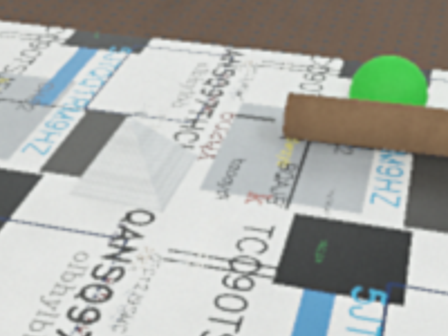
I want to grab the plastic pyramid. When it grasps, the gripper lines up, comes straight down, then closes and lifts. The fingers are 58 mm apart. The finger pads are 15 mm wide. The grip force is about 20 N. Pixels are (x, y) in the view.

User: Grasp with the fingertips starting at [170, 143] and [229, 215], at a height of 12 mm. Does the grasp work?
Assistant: No.
